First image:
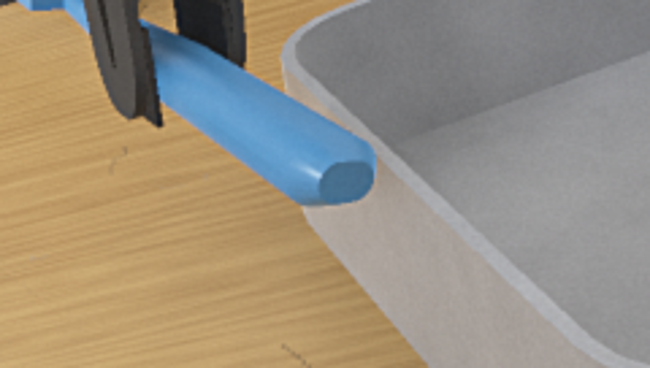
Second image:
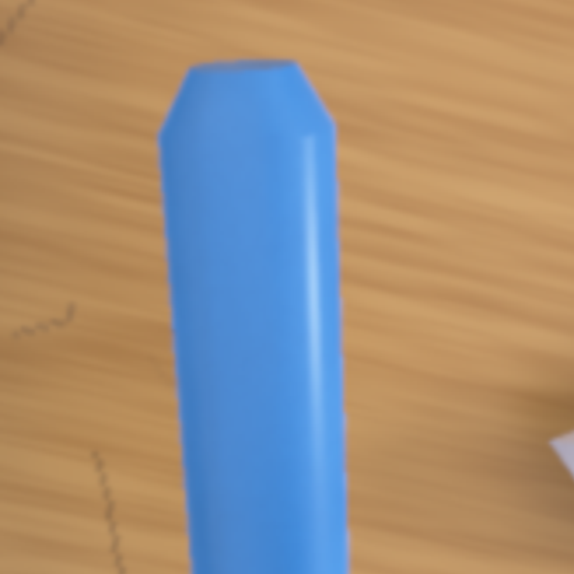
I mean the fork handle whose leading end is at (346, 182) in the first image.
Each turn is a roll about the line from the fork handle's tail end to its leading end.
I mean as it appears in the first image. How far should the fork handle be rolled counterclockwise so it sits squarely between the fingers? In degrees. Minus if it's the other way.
14
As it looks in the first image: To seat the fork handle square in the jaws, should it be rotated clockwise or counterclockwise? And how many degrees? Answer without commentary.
Counterclockwise, 14 degrees
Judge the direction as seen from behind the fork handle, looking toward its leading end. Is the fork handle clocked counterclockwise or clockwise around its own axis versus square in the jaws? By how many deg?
Counterclockwise, 14 degrees
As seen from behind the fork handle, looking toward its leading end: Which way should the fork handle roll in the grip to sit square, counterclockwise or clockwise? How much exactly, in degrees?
Clockwise, 14 degrees
